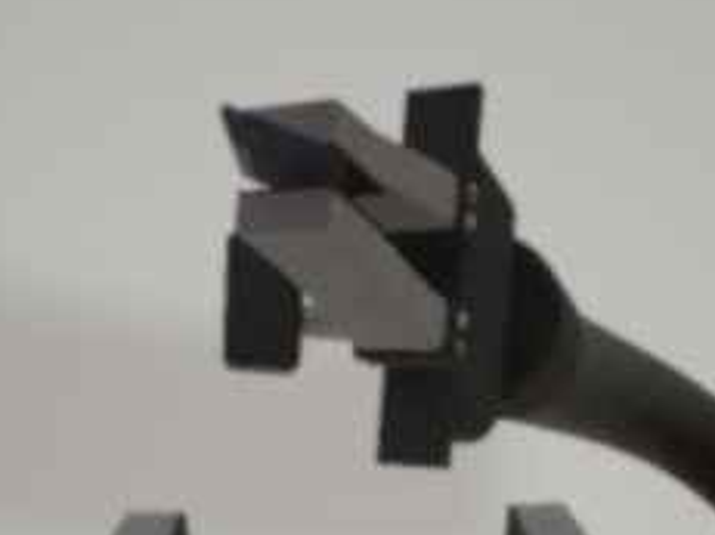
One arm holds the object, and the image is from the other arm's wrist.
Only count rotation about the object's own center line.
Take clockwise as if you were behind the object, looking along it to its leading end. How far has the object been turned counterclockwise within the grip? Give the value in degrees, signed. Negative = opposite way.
16
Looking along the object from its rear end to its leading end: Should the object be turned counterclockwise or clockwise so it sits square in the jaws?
Clockwise
